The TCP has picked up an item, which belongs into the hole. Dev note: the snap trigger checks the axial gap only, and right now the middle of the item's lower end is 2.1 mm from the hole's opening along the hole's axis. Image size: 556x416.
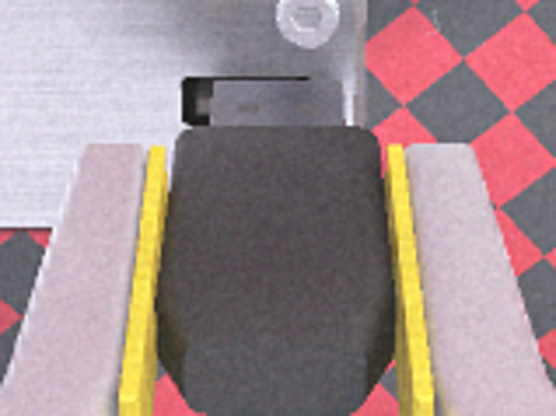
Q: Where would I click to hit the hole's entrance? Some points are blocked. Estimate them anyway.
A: (247, 101)

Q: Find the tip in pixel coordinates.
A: (278, 100)

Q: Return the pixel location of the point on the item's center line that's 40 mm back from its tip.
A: (274, 372)

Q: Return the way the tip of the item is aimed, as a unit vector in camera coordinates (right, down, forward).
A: [0.01, -0.44, 0.90]

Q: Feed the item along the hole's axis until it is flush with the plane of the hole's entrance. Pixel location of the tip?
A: (278, 91)

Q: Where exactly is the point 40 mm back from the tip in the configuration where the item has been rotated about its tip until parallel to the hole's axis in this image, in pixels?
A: (279, 342)

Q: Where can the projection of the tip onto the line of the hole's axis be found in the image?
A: (246, 110)

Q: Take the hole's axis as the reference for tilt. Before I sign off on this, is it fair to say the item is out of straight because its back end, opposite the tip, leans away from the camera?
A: Yes

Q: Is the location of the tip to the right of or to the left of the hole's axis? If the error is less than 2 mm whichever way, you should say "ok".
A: right

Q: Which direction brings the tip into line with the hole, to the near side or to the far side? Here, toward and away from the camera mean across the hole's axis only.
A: far side

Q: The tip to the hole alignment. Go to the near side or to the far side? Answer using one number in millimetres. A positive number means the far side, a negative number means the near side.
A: +1.1

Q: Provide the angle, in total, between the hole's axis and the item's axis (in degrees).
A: 3.6°
